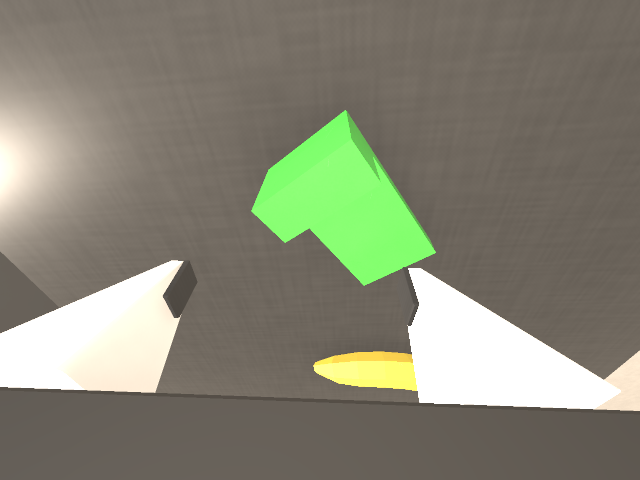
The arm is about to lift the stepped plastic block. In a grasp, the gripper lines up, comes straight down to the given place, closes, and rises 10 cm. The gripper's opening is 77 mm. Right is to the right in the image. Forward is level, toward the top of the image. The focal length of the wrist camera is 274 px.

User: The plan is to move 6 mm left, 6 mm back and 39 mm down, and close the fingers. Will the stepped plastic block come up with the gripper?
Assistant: No.

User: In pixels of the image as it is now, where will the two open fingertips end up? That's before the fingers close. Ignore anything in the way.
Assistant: [215, 223] and [368, 227]

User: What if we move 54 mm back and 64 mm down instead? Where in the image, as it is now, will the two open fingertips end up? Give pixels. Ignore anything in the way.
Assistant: [253, 261] and [366, 264]

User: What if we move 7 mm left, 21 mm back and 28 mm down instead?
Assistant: [214, 260] and [367, 265]

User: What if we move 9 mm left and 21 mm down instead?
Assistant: [192, 236] and [367, 241]

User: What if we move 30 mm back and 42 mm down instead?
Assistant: [238, 256] and [374, 260]
